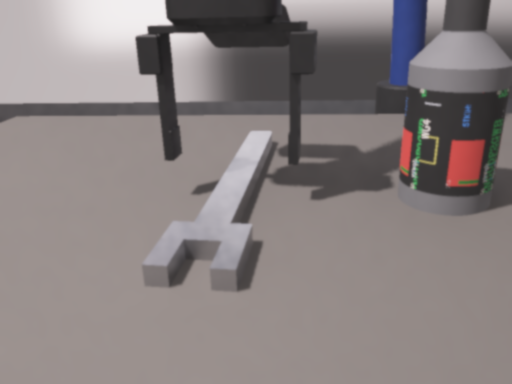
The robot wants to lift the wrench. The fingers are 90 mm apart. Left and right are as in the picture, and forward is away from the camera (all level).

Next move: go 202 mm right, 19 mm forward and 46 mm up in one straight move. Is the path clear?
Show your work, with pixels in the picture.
Path of the gripper's tip: (232, 158) to (488, 87)
Height above the table: 33 mm to 80 mm
After 82 mm, a finger hits the bottle at (404, 133).
Answer: No
